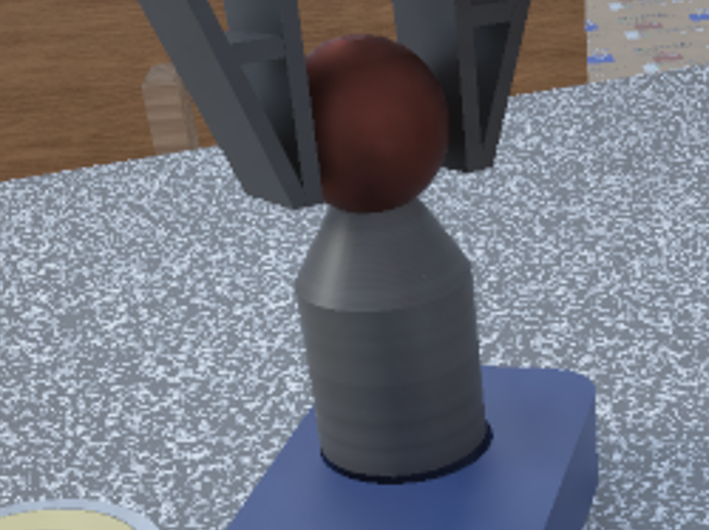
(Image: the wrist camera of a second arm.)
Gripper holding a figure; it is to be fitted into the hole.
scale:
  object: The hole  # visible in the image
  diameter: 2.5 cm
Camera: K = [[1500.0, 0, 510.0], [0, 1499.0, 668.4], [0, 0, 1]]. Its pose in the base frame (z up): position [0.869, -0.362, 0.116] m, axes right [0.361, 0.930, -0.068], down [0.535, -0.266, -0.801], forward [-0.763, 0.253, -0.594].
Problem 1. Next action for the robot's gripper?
It's lined up and straight, so push it straight in.
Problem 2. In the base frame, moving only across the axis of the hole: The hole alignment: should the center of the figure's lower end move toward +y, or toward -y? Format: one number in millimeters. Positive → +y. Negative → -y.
0.4
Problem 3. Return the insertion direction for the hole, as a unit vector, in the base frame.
[0.00, 0.00, -1.00]
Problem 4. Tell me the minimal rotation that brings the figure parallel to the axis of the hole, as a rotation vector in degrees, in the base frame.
[0, 0, 0]
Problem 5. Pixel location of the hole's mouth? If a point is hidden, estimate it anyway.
[406, 441]
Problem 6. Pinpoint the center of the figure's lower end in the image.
[403, 436]
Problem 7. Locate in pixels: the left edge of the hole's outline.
[320, 451]
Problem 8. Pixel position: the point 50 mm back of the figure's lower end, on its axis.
[358, 76]
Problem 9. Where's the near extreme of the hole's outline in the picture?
[411, 483]
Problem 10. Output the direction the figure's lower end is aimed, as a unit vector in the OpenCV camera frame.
[0.07, 0.80, 0.60]
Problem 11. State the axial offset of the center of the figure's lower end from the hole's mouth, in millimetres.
0.8 mm
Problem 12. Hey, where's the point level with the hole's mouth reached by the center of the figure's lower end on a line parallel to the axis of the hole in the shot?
[404, 442]
